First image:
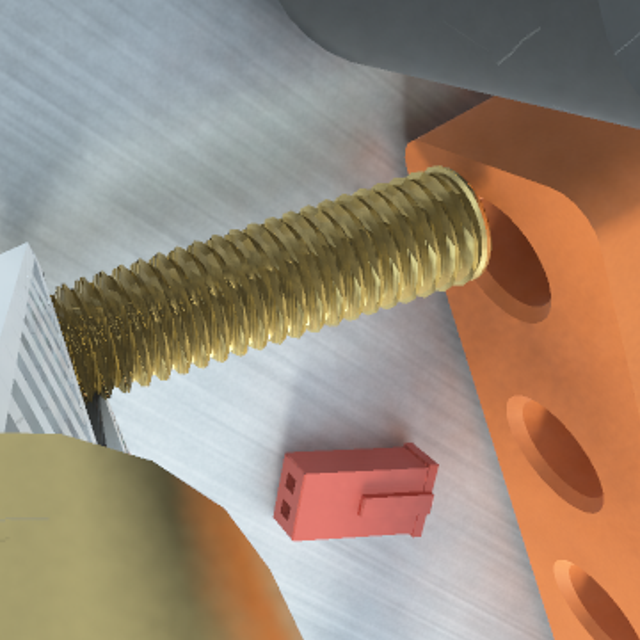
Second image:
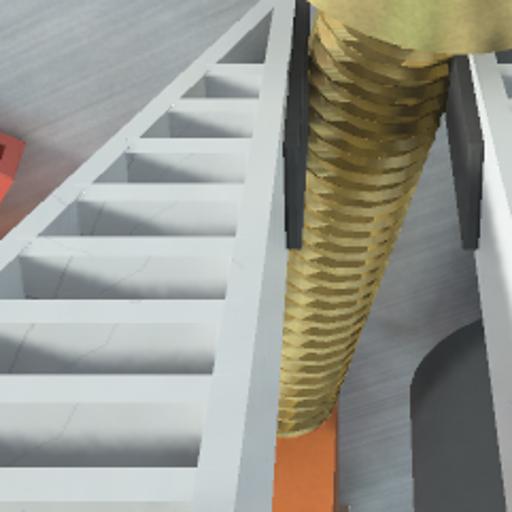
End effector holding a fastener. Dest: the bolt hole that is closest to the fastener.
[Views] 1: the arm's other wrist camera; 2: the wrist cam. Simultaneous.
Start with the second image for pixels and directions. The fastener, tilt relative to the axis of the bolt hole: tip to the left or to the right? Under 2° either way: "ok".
left
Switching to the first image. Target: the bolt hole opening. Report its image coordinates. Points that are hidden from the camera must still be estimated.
[497, 259]
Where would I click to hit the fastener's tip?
[455, 222]
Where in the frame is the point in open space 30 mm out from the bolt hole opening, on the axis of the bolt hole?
[340, 345]
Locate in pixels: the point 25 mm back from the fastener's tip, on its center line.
[314, 267]
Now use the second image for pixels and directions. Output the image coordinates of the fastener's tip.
[278, 388]
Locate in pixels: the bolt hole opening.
[221, 406]
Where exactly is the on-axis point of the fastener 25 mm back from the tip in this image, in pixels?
[307, 296]
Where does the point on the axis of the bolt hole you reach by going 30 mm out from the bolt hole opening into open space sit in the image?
[209, 296]
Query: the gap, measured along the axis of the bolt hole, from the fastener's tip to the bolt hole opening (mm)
4.8
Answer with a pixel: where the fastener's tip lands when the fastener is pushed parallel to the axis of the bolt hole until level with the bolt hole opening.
[279, 404]
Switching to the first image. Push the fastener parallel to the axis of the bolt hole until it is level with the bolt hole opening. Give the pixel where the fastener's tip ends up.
[481, 208]
